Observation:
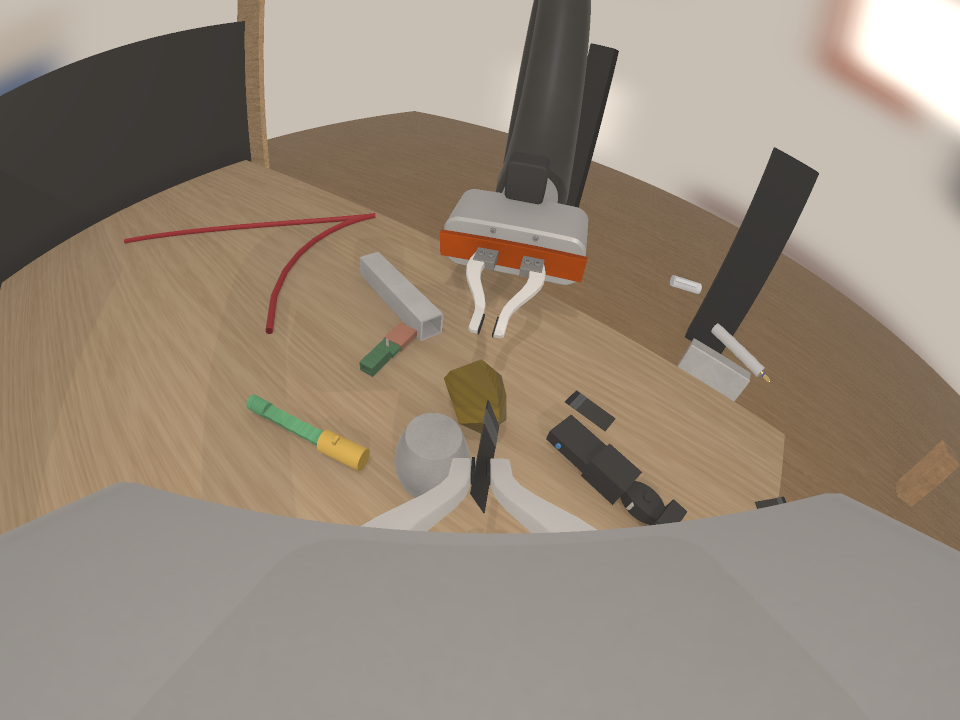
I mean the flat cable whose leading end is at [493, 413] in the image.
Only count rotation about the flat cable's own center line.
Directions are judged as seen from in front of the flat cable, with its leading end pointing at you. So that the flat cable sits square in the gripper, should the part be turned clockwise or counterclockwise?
counterclockwise

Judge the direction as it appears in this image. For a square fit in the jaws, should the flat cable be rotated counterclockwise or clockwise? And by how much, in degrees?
clockwise, 16°

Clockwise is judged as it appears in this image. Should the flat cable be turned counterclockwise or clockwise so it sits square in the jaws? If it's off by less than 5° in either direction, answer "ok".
clockwise

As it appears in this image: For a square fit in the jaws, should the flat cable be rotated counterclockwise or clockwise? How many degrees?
clockwise, 16°
